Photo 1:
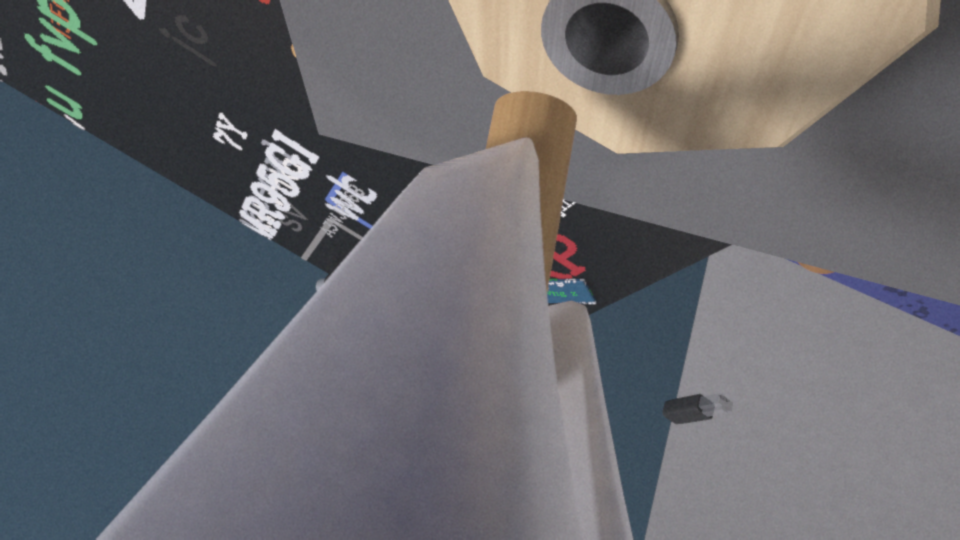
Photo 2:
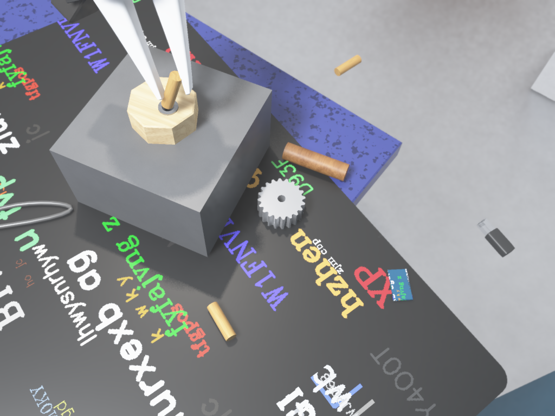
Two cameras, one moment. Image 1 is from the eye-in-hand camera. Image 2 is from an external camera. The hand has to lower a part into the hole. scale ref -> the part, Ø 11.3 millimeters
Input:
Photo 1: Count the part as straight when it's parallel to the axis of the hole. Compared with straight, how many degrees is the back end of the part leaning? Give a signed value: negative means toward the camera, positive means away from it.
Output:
+15°

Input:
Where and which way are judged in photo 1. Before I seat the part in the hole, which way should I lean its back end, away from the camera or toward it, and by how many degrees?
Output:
Toward the camera, by 15 degrees.

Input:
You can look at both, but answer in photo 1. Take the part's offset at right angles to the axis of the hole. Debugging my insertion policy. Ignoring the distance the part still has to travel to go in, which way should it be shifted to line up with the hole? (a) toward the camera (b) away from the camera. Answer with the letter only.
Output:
a

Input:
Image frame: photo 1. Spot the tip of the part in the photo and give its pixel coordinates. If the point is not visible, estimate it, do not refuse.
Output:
[535, 113]

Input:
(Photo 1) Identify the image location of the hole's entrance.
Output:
[606, 40]

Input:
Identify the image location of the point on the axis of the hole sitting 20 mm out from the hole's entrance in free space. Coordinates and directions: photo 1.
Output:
[565, 141]

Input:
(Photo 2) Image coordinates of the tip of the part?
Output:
[167, 104]

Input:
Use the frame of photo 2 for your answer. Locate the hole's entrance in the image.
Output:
[168, 106]

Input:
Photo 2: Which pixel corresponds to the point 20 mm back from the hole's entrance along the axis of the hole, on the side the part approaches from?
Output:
[165, 91]

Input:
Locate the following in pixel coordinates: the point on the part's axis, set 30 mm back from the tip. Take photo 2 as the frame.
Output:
[174, 82]

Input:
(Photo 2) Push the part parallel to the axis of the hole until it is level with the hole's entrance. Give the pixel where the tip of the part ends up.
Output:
[169, 112]

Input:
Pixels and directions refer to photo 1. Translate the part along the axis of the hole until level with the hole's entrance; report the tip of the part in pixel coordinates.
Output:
[560, 57]

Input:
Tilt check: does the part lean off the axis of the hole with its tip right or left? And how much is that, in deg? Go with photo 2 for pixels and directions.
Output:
Left, 18 deg

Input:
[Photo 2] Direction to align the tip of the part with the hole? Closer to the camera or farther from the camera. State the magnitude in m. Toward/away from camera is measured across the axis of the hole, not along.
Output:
Farther, 0.008 m
